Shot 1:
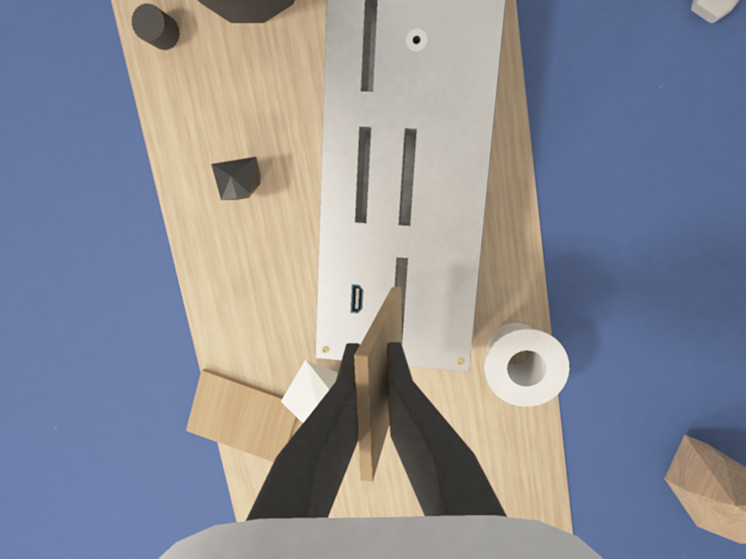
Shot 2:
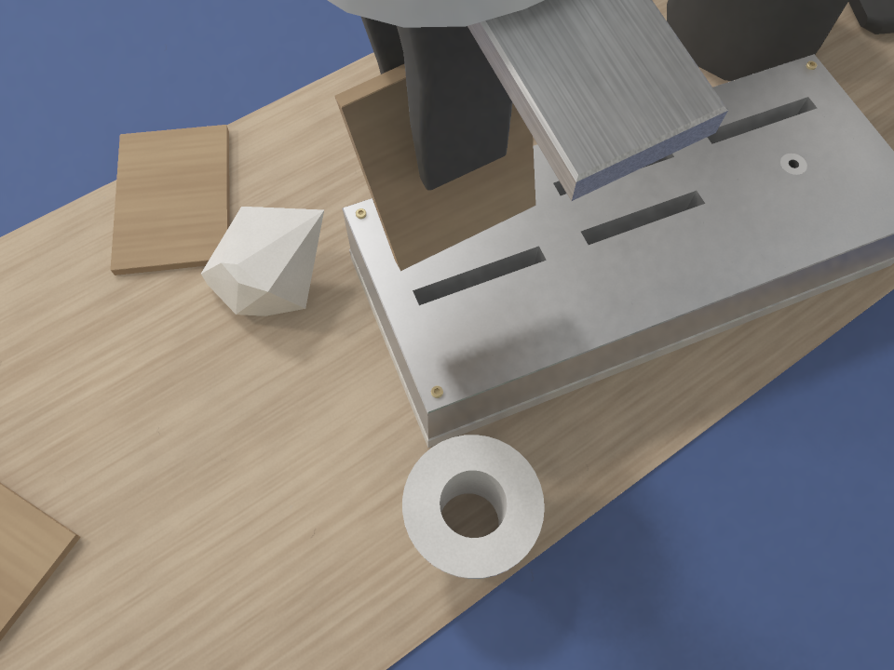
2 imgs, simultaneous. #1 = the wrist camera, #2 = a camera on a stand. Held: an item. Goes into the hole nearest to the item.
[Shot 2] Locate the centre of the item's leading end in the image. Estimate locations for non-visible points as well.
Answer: [465, 233]

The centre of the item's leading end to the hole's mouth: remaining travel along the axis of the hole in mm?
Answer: 33.8 mm

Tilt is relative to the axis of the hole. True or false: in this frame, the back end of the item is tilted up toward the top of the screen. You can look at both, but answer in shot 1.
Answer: False

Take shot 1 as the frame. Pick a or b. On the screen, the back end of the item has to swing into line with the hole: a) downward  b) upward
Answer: b

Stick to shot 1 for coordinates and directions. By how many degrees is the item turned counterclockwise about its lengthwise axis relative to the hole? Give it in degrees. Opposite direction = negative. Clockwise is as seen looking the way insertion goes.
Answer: 3.9

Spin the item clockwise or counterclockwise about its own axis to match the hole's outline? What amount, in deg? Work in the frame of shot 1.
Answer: 3.9 degrees clockwise

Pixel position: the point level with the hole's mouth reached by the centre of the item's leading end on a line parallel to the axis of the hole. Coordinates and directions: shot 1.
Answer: [401, 315]

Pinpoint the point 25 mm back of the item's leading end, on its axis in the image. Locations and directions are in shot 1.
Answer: [388, 358]

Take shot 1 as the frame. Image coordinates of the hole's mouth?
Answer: [399, 302]

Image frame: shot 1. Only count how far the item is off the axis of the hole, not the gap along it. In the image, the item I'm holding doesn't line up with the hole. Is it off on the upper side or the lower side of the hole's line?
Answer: lower

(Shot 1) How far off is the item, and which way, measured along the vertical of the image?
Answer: 7.4 mm toward the bottom

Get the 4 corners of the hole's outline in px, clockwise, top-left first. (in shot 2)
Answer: [412, 290], [538, 245], [546, 260], [419, 305]

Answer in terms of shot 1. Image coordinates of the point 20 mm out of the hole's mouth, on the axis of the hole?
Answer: [397, 311]

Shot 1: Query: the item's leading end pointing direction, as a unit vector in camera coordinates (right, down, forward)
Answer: [0.21, -0.29, 0.94]

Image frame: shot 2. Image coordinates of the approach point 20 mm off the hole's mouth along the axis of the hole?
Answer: [483, 245]

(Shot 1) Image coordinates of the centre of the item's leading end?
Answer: [397, 334]

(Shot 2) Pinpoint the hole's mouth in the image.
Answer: [480, 275]

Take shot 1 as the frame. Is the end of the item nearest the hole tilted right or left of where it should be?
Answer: right

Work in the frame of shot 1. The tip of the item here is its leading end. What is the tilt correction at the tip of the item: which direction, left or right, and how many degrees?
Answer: Left, 5.5°

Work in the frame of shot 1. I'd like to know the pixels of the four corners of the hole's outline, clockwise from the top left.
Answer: [396, 257], [408, 257], [402, 345], [390, 344]

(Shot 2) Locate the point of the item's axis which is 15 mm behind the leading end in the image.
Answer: [460, 204]

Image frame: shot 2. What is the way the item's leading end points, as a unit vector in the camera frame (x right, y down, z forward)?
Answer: [0.13, 0.46, 0.88]

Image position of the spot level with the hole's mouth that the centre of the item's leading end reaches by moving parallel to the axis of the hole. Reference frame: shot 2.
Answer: [462, 285]

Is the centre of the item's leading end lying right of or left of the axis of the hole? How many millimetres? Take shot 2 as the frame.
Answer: 5.9 mm left

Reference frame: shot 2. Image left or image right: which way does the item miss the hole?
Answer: Image left

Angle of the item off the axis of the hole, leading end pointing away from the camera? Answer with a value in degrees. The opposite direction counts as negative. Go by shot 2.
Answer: -1.4

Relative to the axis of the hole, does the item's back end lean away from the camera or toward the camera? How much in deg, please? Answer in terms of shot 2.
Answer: 1.4 degrees away

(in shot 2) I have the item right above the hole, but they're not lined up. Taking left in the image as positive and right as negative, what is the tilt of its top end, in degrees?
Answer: 8.5°
